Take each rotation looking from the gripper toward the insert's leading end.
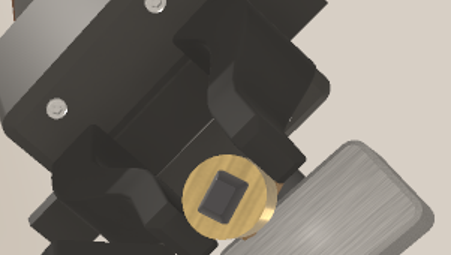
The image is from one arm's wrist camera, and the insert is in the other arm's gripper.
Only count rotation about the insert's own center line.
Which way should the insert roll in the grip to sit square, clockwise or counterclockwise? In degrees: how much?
18° counterclockwise
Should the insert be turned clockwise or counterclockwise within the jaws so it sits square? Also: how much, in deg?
18° counterclockwise
